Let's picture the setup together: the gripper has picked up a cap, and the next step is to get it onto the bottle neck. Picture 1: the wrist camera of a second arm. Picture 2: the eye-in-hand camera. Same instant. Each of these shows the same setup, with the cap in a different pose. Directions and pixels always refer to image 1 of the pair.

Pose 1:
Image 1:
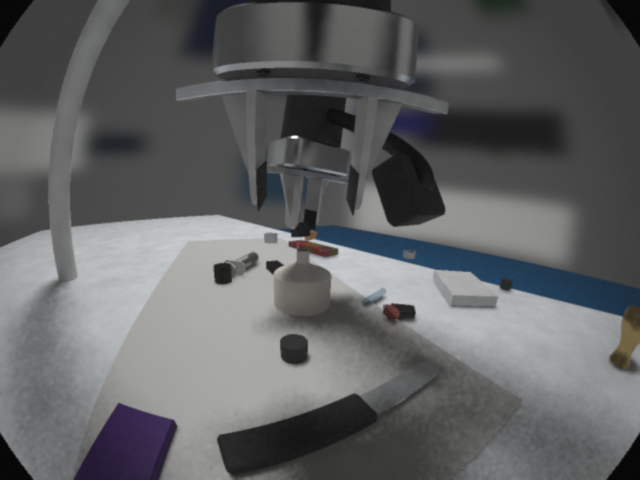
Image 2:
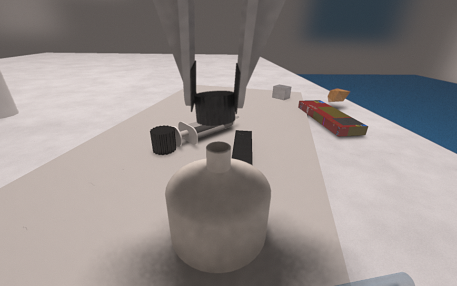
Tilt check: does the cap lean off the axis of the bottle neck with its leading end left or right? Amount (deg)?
6 deg right
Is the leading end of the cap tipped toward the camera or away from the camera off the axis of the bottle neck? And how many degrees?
3 deg toward
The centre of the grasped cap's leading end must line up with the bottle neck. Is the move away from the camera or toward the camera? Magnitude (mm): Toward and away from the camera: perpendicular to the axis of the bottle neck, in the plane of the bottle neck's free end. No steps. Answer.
1 mm toward

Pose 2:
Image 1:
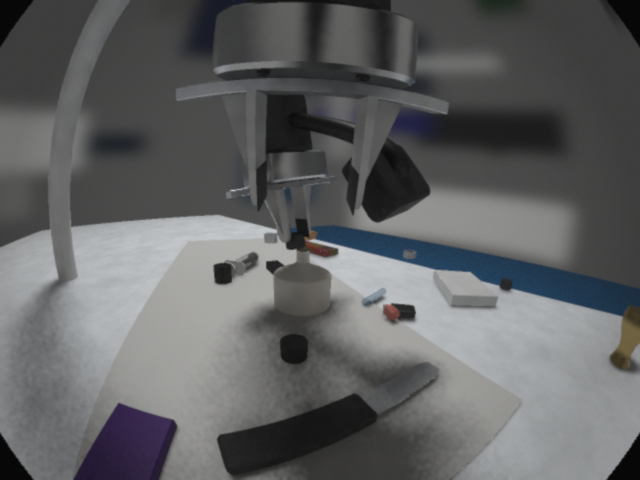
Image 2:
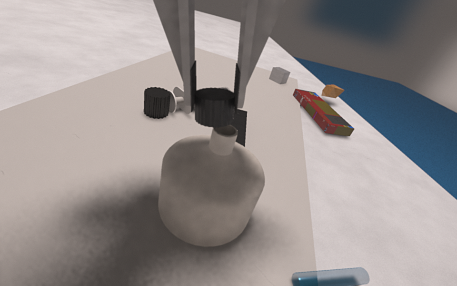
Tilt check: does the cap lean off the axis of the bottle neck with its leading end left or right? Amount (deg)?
10 deg right
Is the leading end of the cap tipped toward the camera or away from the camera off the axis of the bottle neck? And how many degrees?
2 deg away
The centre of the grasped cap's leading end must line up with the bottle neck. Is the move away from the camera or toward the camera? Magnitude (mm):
2 mm away

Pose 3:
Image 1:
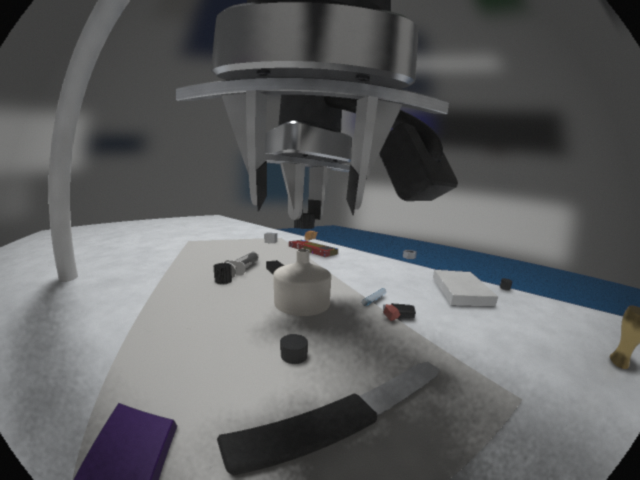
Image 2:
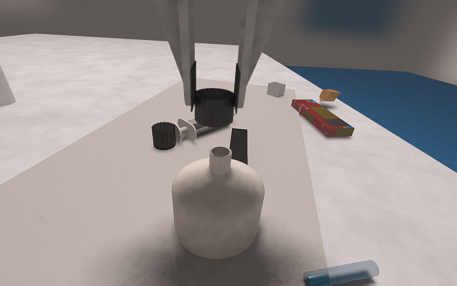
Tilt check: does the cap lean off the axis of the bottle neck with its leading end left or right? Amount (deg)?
0 deg
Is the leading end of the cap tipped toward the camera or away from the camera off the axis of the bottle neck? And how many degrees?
0 deg
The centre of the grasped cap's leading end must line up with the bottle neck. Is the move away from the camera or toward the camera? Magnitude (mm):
9 mm away

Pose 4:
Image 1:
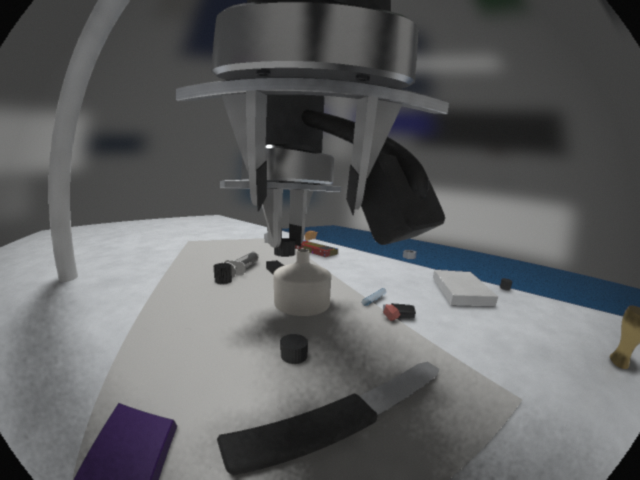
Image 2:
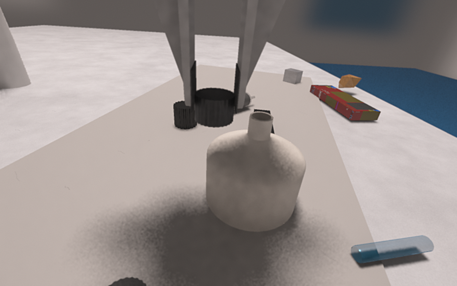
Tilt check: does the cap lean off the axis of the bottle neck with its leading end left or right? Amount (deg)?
0 deg
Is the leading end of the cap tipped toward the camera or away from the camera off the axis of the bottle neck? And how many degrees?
0 deg
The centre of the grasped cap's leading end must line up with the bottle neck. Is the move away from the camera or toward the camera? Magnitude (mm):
22 mm away
